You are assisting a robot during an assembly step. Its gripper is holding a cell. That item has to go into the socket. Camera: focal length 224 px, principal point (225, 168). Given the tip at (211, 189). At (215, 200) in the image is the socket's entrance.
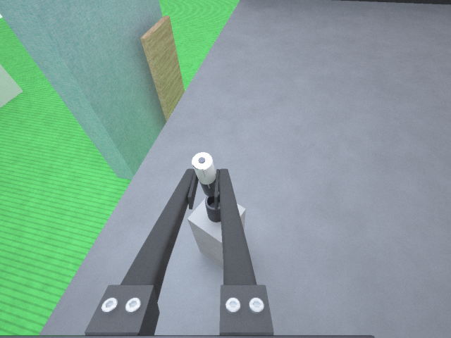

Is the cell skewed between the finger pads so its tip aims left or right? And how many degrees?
Right, 4°
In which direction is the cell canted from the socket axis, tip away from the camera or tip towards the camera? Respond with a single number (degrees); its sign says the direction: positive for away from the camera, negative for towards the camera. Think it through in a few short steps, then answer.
Tip at (211, 189)
50 mm back along its center line: (201, 160)
If it were straight, that would be at (205, 151)
The difference has a component of 8.1 px towards the camera
At about 1.07 px/mm, that's 8.1 / 1.07 = 7.6 mm
Its back end leans asin(7.6 / 50) = 9° that way, so its tip points away from the camera
Answer: 9
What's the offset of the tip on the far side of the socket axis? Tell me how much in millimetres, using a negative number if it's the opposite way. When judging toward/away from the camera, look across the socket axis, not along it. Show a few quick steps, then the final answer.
Tip at (211, 189), socket at (215, 200)
Gap along the axis ≈ 29.1 mm
Pushed straight in, it lands at (213, 205)
Its miss has a component of 4.1 px towards the camera
Scale that way ≈ 0.88 px/mm
Offset = 4.1 / 0.88 = 4.7 mm
Answer: -4.7
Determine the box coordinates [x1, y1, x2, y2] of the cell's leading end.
[203, 182, 219, 196]
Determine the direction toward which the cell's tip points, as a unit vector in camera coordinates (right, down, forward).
[0.07, 0.47, 0.88]
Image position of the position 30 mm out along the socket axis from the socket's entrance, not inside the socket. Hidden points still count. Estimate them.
(212, 184)
